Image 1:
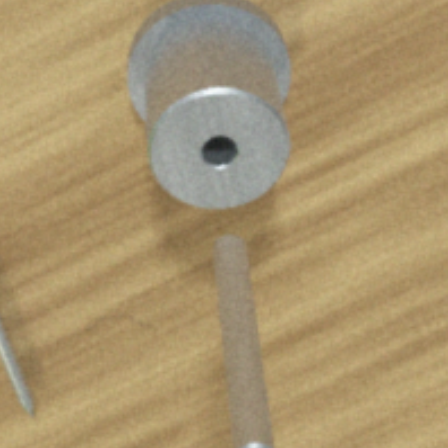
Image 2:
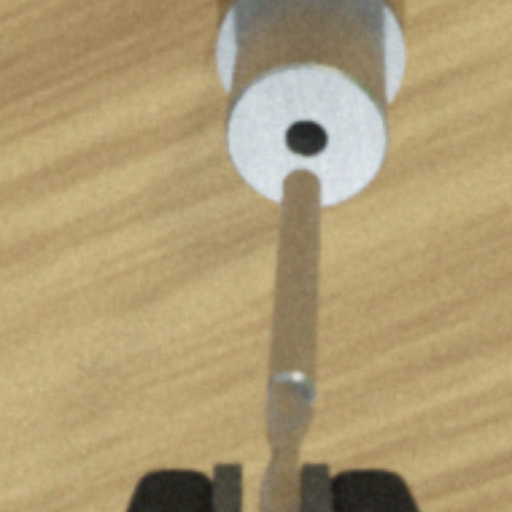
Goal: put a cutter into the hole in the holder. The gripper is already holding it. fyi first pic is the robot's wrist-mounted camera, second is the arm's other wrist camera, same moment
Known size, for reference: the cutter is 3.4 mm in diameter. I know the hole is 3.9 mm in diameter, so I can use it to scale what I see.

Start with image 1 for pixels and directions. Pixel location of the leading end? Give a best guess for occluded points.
(229, 246)
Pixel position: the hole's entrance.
(219, 152)
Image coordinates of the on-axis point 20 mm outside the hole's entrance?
(234, 267)
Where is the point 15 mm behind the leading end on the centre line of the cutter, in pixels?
(242, 351)
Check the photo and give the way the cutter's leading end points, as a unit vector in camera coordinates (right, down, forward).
[-0.08, -0.46, 0.89]
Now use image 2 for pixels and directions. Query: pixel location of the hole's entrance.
(306, 139)
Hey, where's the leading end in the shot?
(302, 183)
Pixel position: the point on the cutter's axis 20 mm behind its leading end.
(294, 327)
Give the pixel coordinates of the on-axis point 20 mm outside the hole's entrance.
(299, 266)
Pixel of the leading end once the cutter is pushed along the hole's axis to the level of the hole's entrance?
(306, 109)
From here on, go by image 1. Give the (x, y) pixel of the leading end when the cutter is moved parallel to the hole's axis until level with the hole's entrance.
(220, 176)
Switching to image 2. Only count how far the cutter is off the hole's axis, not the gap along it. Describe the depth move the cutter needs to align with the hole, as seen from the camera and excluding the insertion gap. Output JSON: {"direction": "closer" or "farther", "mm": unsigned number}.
{"direction": "farther", "mm": 3.1}
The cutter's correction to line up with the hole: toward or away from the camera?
Away
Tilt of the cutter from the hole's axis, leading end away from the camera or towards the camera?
Away
